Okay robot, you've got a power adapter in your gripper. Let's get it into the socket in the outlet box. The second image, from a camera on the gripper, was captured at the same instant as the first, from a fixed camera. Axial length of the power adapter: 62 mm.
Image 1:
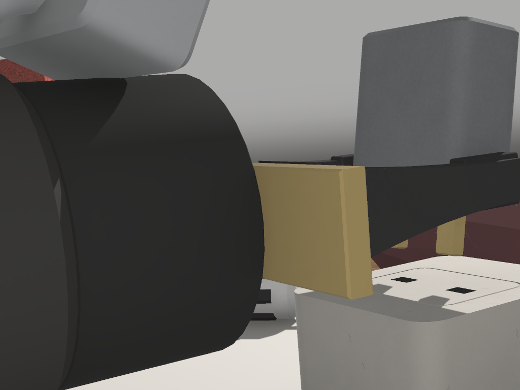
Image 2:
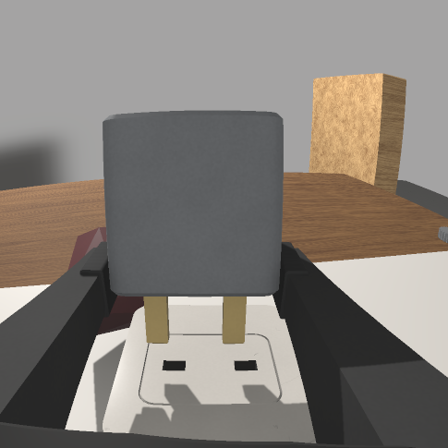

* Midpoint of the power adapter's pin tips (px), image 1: [420, 251]
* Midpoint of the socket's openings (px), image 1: [431, 284]
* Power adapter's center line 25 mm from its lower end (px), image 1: [427, 163]
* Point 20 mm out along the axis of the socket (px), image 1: [427, 214]
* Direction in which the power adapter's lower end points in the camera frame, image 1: [-0.07, 1.00, 0.00]
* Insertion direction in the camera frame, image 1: [0.08, 0.99, 0.11]
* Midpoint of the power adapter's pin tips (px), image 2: [195, 341]
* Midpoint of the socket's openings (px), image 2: [210, 365]
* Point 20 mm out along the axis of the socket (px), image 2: [211, 311]
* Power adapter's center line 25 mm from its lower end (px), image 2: [194, 258]
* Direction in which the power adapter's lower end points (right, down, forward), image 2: [0.01, 0.96, 0.27]
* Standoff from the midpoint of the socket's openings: 9 mm
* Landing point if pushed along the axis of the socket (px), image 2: [195, 364]
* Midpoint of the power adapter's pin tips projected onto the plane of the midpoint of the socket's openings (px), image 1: [422, 282]
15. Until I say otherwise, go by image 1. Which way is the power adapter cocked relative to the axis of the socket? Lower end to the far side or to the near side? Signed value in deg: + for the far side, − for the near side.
-8
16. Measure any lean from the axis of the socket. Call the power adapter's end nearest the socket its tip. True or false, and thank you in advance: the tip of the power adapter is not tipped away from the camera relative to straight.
True
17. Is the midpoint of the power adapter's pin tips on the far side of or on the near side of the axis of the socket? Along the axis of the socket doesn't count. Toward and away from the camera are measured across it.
Far side
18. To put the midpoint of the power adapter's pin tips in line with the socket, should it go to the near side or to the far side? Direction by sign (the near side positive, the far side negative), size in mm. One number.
+4
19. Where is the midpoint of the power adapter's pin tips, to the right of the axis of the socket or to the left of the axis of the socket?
Left
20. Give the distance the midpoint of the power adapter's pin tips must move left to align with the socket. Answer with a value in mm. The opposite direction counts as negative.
-2
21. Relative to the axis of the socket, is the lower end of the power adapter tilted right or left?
Left
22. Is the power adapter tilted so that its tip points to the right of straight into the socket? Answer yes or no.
no
